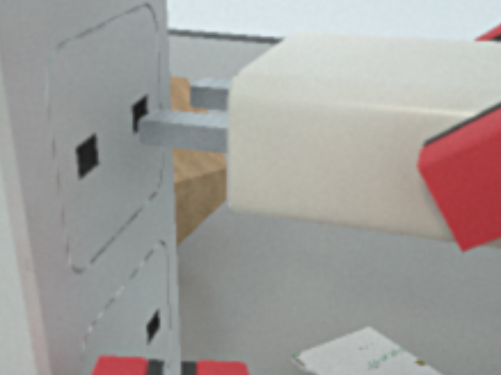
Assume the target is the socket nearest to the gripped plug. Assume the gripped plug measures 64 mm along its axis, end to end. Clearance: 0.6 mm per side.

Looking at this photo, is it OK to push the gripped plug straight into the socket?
No. Swing the gripped plug's tail end 4° further from the camera, pivoting on its tip. Shift the gripped plug 4.9 mm toward the bottom of the picture and 14.0 mm nearer to the camera. Then push it straight in.
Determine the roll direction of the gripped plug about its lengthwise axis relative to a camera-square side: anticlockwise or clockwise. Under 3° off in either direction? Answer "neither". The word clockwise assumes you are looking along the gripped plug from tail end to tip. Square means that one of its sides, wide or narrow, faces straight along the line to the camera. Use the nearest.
anticlockwise
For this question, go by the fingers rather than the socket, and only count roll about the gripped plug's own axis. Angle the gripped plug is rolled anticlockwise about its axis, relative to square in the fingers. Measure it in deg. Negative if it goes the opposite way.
0
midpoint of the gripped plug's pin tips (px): (172, 108)
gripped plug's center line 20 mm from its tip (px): (280, 118)
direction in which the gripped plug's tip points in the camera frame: [-0.92, -0.20, 0.33]
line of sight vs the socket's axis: 67°
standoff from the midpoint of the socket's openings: 4.6 mm
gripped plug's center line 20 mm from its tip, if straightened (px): (282, 115)
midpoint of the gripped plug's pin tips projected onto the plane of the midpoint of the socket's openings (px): (148, 106)
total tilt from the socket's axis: 4°
